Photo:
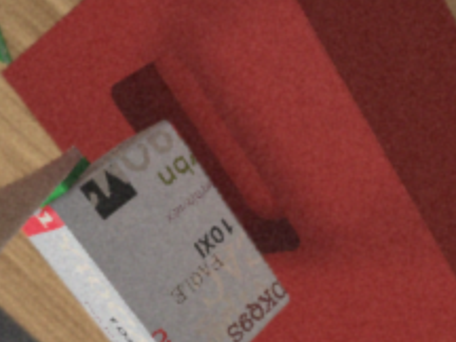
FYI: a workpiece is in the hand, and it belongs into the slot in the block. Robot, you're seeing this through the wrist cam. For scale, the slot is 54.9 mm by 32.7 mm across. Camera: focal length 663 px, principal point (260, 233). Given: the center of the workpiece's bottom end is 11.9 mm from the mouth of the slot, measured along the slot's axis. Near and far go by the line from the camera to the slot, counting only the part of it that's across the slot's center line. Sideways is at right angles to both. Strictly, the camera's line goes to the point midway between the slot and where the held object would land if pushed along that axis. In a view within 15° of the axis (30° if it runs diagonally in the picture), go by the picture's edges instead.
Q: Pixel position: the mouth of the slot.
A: (203, 167)
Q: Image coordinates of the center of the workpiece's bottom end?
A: (206, 218)
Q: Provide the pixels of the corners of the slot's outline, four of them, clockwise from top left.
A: (104, 89), (174, 47), (307, 248), (226, 259)
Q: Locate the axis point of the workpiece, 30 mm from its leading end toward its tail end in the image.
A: (107, 303)
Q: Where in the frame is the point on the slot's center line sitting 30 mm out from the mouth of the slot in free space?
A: (120, 245)
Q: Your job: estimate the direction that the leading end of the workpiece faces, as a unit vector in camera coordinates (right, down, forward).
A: [0.65, -0.60, 0.47]
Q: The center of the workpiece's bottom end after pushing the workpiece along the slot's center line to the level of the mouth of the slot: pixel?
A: (236, 187)
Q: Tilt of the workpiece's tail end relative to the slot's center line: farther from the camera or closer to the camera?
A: Farther
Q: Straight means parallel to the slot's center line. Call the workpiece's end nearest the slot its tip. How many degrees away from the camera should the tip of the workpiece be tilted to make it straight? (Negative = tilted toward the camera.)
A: 6°
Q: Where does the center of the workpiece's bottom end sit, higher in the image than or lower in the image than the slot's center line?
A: Lower
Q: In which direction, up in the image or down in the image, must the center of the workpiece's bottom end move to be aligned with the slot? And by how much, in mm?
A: Up, 8.9 mm
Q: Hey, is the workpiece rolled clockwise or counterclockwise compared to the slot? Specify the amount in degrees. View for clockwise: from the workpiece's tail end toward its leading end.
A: Counterclockwise, 3°
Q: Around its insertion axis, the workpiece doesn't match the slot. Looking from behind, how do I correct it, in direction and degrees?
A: Clockwise by 3°
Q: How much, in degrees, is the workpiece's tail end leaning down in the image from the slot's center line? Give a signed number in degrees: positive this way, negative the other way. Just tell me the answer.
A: -4
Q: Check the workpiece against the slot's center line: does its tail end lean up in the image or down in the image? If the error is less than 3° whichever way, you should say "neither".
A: Up
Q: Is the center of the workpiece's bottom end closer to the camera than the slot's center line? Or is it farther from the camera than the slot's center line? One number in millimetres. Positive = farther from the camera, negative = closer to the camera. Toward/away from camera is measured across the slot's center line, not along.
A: -4.1
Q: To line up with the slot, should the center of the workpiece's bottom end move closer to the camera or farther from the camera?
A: Farther
